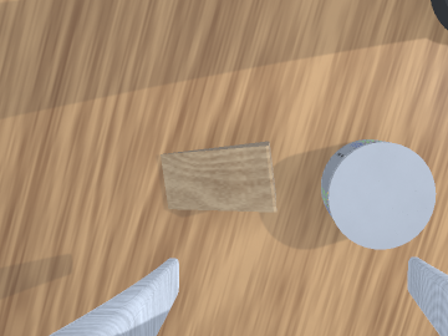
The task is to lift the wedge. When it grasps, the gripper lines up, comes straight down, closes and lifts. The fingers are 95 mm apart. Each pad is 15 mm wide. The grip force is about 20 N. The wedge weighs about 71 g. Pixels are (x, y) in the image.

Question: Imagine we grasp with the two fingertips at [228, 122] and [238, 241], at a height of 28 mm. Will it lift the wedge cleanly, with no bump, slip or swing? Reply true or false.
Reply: true
